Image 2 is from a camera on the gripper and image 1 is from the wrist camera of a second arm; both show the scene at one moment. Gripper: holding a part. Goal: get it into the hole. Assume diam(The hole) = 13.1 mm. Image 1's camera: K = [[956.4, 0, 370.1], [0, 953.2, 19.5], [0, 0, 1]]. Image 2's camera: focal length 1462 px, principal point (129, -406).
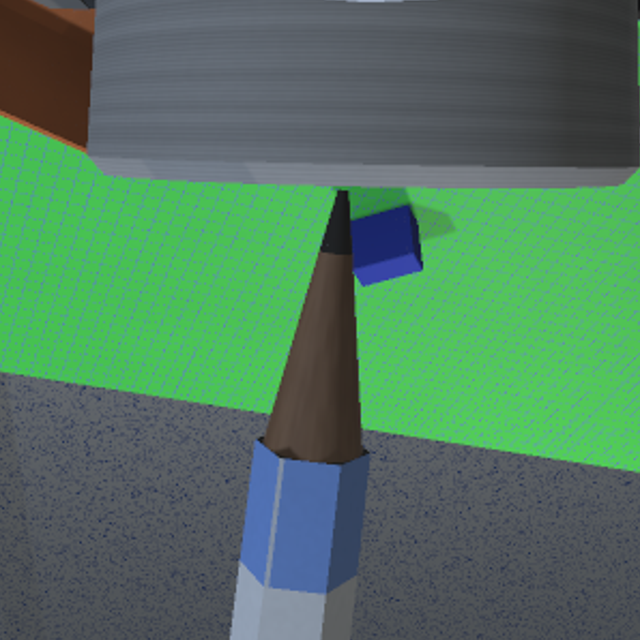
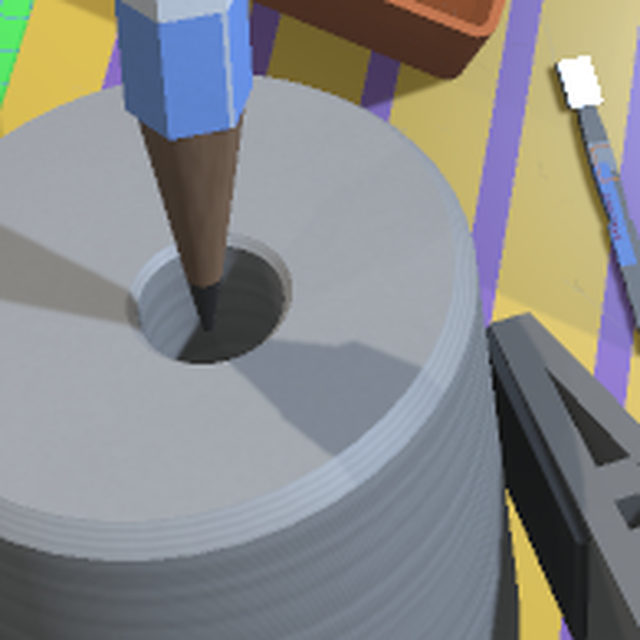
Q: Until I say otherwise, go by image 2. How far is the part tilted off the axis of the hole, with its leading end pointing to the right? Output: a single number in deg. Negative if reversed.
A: -5
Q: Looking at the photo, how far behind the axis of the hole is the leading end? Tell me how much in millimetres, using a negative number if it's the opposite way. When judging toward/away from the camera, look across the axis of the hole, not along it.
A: -4.4
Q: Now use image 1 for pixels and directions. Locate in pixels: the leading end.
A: (343, 190)
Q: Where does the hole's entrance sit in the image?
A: (334, 178)
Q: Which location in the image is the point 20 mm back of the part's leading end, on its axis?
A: (316, 412)
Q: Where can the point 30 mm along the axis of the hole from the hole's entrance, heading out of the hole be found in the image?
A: (326, 501)
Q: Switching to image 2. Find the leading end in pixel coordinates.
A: (208, 327)
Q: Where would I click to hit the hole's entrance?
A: (209, 295)
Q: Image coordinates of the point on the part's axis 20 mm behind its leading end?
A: (191, 128)
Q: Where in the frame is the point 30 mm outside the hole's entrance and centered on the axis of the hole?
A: (150, 5)
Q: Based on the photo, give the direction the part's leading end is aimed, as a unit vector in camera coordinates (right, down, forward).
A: [0.08, 0.95, 0.30]
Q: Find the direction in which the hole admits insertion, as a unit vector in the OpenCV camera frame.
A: [0.18, 0.93, 0.31]
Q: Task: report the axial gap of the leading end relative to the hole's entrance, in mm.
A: 1.0
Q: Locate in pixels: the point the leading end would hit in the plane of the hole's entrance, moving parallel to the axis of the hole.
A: (209, 336)
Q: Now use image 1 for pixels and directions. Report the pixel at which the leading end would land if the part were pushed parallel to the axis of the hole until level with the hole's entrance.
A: (343, 180)
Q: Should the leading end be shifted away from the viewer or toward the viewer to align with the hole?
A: away
